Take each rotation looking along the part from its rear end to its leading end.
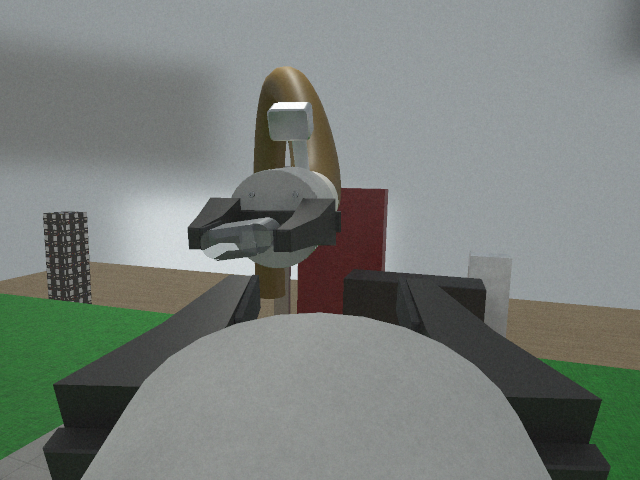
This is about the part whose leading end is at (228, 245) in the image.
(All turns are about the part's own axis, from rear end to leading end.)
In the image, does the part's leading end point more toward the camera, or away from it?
toward

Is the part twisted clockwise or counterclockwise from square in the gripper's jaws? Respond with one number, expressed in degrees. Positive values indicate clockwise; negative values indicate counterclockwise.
+9
